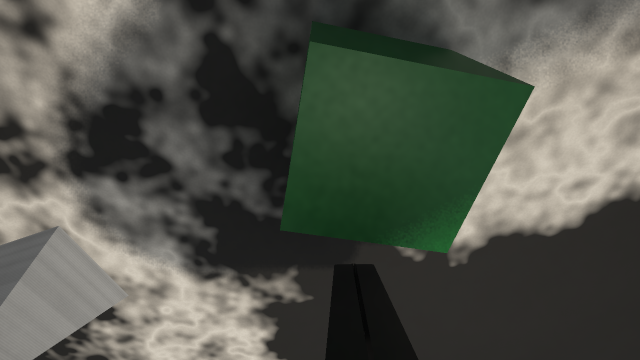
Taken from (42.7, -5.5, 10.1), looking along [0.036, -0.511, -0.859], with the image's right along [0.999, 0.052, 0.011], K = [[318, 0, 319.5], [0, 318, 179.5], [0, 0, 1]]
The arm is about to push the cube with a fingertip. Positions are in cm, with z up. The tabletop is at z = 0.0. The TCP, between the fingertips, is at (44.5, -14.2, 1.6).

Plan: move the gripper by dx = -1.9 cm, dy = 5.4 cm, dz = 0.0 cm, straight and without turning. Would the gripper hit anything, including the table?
Yes
